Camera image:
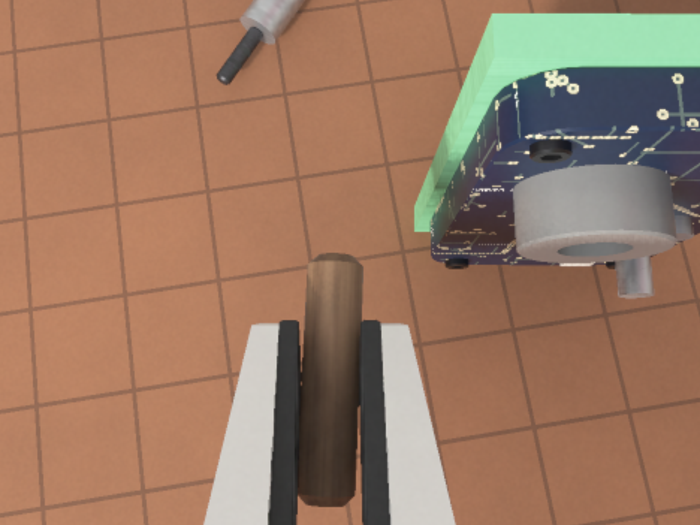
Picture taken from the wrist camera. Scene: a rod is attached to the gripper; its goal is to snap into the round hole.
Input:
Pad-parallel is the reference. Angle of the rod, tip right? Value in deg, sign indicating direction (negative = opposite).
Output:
+3
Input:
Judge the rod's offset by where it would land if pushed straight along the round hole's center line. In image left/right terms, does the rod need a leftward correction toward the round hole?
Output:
No
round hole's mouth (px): x=594, y=249
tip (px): x=336, y=256
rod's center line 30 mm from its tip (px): x=325, y=494
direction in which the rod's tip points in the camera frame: [0.05, -0.97, 0.25]
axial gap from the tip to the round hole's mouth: 0.5 mm
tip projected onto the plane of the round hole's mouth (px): x=336, y=252
